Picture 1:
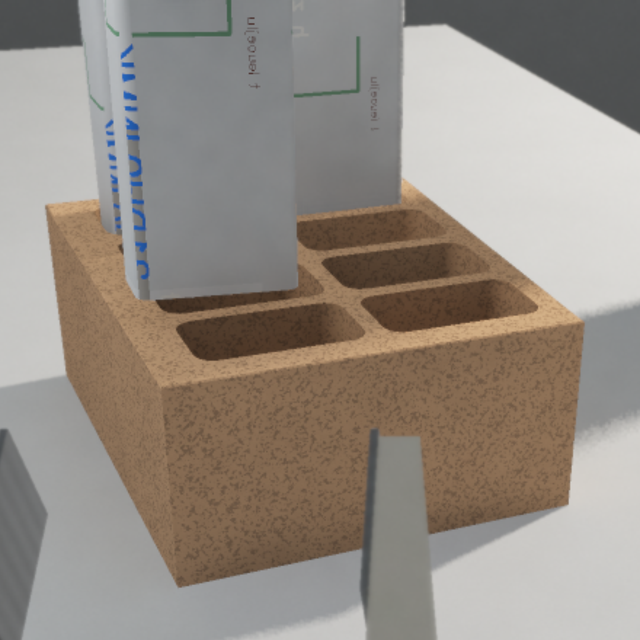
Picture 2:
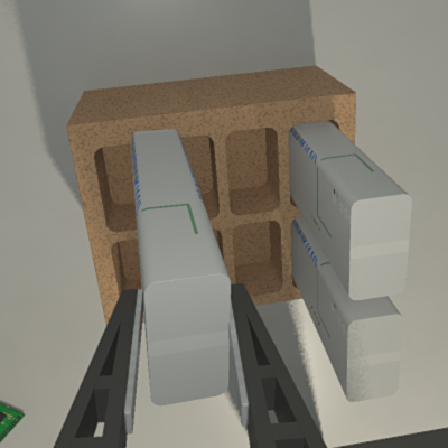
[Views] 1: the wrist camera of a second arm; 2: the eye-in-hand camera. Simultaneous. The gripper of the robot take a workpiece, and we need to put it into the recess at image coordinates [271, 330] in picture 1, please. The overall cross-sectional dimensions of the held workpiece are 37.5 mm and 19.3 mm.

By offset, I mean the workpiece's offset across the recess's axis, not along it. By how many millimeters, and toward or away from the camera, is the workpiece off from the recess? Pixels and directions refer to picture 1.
10.6 mm away from the camera.
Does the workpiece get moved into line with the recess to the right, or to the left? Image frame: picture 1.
right
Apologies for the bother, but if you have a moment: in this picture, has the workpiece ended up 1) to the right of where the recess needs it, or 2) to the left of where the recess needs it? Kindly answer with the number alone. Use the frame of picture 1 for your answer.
2
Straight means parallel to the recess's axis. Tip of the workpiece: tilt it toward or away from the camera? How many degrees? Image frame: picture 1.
Away, 5°
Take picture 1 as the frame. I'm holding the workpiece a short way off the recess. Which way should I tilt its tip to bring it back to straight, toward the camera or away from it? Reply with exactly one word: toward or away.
away
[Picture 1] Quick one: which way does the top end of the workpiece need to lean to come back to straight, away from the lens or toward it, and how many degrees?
Toward the lens, 5°
